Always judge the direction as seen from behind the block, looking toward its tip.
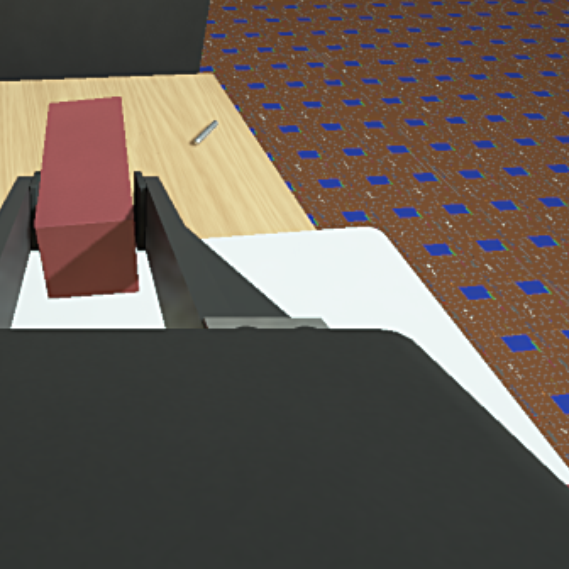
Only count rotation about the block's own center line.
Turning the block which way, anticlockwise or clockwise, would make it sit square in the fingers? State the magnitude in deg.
clockwise, 6°
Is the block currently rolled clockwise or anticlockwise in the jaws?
anticlockwise
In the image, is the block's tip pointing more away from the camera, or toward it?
away
